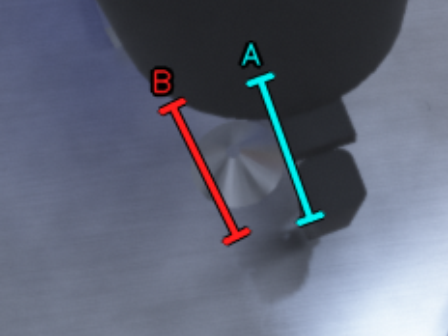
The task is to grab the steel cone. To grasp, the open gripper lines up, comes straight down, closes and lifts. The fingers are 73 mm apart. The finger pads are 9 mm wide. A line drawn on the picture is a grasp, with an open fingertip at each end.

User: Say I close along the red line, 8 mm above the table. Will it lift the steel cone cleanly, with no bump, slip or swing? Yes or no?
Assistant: No
